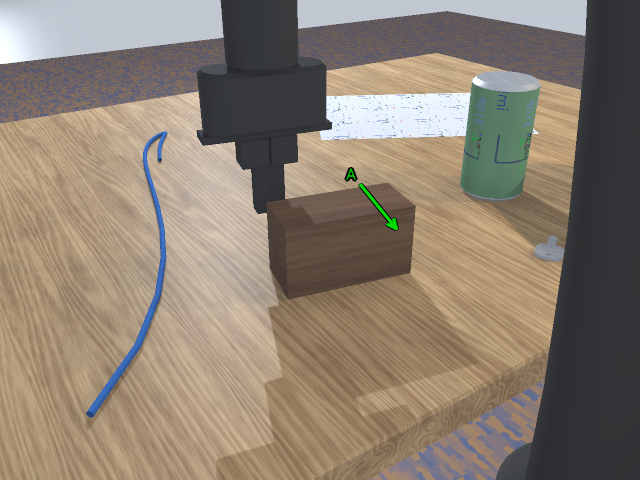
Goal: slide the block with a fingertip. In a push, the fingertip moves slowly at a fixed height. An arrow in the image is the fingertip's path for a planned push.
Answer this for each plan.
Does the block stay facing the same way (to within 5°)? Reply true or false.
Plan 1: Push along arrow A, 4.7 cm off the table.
false
